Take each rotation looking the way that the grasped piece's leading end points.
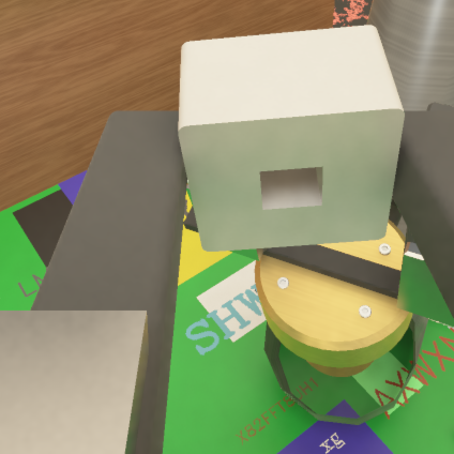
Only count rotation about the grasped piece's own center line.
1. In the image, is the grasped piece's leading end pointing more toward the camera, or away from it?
away
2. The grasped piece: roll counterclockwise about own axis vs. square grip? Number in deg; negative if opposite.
6
